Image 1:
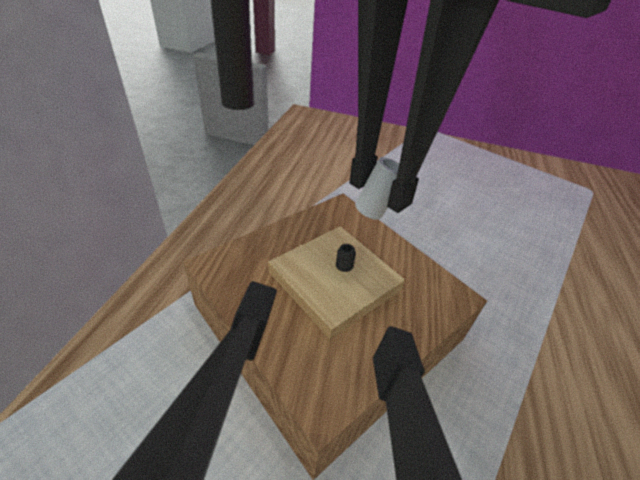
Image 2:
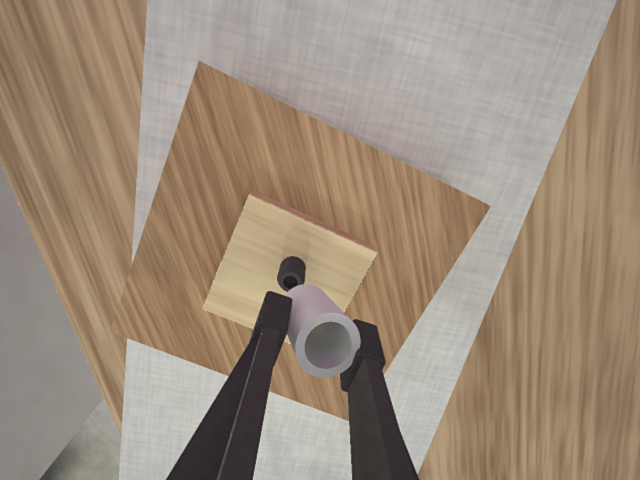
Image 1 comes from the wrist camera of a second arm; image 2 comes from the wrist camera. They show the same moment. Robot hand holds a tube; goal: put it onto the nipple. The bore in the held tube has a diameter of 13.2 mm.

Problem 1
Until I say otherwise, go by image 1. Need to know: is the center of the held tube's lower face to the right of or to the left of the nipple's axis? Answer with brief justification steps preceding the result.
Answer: Leading end at (368, 209), nipple at (347, 248)
Gap along the axis ≈ 32.2 mm
Pushed straight on, it lands at (360, 248)
Its miss has a component of 13.4 px to the right
Scale that way ≈ 1.53 px/mm
Offset = 13.4 / 1.53 = 8.8 mm
Answer: Right
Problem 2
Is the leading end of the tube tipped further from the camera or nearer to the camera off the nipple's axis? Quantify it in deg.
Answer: Nearer, 7 degrees
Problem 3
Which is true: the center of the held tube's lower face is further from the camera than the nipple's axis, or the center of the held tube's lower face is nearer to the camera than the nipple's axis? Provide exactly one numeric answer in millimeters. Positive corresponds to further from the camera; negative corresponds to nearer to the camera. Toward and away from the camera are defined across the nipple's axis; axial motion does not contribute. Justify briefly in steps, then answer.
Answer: Image 1: leading end at (368, 209), nipple at (347, 248)
Image 2: leading end at (304, 309), nipple at (290, 282)
Let g be the gap along the axis, d the offset away from image 1's camera, and s the offset to the right in image 1
s ≈ 8.7 mm
In image 1 it looks 25.0 mm out along the axis: 0.73 g + 0.69 d - 0.02 s = 25.0
In image 2 it looks 8.4 mm out along the axis: 0.43 g - 0.81 d - 0.39 s = 8.4
Solving: g = 32.1 mm, d = 2.5 mm
Answer: 2.5
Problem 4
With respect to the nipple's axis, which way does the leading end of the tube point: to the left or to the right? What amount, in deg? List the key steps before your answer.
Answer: Leading end at (368, 209)
30 mm back along its center line: (393, 167)
If it were straight, that would be at (377, 166)
The difference has a component of 15.6 px to the right
At about 1.84 px/mm, that's 15.6 / 1.84 = 8.5 mm
Its rear end leans asin(8.5 / 30) = 16° that way, so its leading end points to the left
Answer: Left, 16 degrees
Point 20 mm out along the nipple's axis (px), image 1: (351, 225)
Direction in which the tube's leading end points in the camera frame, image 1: [-0.38, 0.73, 0.57]
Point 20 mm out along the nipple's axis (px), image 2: (286, 304)
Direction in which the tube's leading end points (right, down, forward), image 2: [-0.25, -0.12, 0.96]
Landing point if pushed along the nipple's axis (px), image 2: (307, 272)
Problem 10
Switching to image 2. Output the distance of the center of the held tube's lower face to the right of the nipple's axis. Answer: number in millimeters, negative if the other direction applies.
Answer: 7.1
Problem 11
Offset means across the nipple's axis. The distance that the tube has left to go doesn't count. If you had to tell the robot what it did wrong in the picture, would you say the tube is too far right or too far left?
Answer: I'd say it's too far right.
